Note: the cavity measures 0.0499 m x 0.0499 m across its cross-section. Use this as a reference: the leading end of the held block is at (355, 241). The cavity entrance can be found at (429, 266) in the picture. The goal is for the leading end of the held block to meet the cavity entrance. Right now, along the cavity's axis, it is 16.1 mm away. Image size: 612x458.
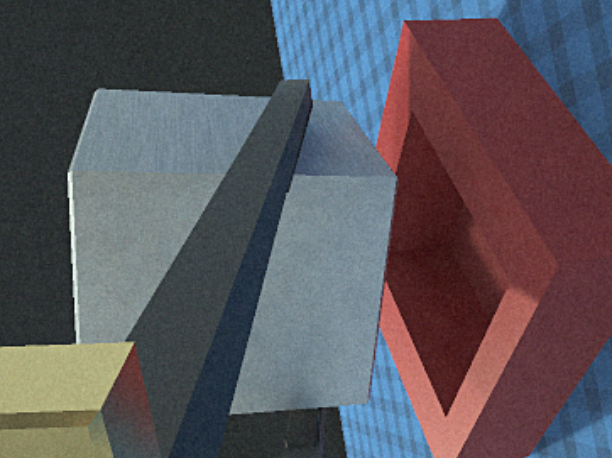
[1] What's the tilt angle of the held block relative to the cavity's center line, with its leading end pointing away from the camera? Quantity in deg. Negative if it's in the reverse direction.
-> -4

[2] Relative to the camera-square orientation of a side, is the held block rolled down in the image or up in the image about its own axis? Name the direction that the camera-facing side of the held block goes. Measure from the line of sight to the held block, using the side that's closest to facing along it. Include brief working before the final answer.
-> Across its leading end, its midline runs from (345, 334) to (367, 137)
Square to the camera, that would run from (356, 351) to (355, 132)
So it's rolled about 26° down in the image
Answer: Down

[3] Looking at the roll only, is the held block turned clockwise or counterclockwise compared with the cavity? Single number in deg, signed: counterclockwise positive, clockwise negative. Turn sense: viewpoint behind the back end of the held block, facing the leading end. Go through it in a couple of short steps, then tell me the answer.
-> Across its leading end, its midline runs from (345, 334) to (367, 137)
Matched to the cavity, that would run from (338, 307) to (377, 160)
So it's rolled about 22° counterclockwise
Answer: +22

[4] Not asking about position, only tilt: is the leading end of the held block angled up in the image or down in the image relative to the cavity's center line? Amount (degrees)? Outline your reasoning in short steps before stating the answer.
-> Leading end at (355, 241)
50 mm back along its center line: (110, 243)
If it were straight, that would be at (112, 278)
The difference has a component of 35.6 px up in the image
At about 5.1 px/mm, that's 35.6 / 5.1 = 7.0 mm
Its back end leans asin(7.0 / 50) = 8° that way, so its leading end points down in the image
Answer: Down, 8 degrees

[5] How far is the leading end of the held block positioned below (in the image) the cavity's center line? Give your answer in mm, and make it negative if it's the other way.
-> -8.1

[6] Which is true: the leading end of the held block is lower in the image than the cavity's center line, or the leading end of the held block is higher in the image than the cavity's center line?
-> Higher
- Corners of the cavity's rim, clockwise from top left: (411, 110), (510, 282), (446, 418), (374, 255)
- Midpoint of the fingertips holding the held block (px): (309, 216)
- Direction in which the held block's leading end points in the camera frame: [0.95, 0.00, 0.31]
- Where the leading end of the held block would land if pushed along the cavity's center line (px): (422, 231)
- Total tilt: 9 degrees
